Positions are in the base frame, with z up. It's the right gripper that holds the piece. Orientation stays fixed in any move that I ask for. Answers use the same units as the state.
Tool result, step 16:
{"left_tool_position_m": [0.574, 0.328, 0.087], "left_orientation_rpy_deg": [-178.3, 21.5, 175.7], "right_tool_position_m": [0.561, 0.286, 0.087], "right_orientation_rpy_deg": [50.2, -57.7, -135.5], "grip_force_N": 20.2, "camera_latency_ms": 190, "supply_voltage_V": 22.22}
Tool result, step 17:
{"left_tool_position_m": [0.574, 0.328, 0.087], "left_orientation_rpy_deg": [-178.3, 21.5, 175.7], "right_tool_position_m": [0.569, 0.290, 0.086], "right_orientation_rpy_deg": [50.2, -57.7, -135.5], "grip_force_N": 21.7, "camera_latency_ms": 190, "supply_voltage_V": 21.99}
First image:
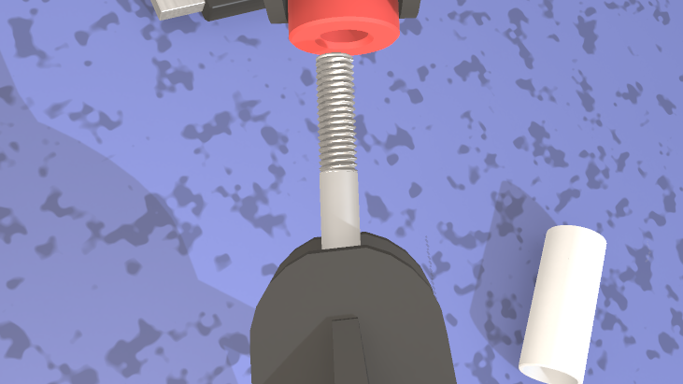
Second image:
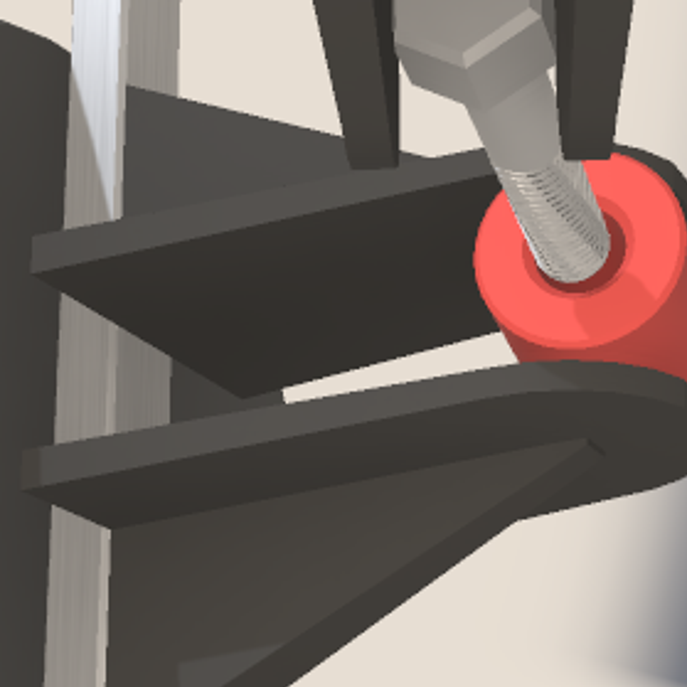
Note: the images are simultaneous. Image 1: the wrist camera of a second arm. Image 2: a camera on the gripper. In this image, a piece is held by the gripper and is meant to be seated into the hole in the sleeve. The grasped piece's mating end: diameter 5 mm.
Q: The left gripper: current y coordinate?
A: 0.328
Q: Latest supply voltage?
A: 21.99 V
